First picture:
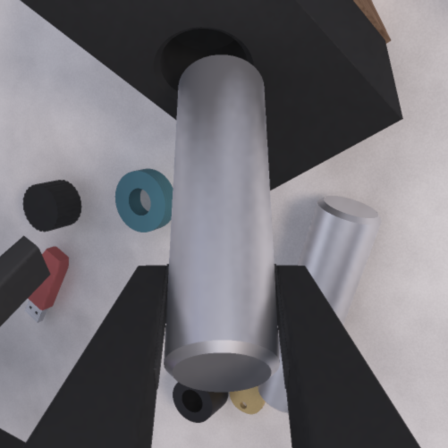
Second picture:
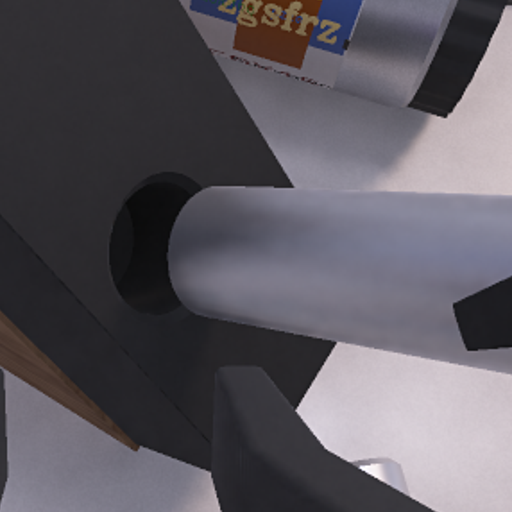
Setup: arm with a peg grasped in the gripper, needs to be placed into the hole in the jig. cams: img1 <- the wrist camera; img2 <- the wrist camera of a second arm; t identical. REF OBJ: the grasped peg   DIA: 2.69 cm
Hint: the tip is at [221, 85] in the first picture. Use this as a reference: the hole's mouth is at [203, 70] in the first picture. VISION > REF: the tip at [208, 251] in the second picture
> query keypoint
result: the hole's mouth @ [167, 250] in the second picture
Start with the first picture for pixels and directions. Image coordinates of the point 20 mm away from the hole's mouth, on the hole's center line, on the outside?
[202, 114]

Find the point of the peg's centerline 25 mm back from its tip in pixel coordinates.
[221, 143]

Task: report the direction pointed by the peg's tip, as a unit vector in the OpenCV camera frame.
[0.00, -0.83, 0.55]

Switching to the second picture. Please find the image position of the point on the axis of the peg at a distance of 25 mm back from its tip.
[303, 261]

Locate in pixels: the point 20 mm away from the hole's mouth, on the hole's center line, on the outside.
[236, 258]

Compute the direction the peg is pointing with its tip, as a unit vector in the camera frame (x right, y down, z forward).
[-0.63, -0.18, 0.76]

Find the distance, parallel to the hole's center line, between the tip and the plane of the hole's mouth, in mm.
6.8 mm

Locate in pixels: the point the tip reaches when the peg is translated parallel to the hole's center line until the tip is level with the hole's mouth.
[186, 248]

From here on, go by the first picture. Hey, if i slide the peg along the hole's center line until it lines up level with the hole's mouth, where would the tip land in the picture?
[221, 71]

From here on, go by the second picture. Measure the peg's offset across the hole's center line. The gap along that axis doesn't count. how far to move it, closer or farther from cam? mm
closer, 5.6 mm

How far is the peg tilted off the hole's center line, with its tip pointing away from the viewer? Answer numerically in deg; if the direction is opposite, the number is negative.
0
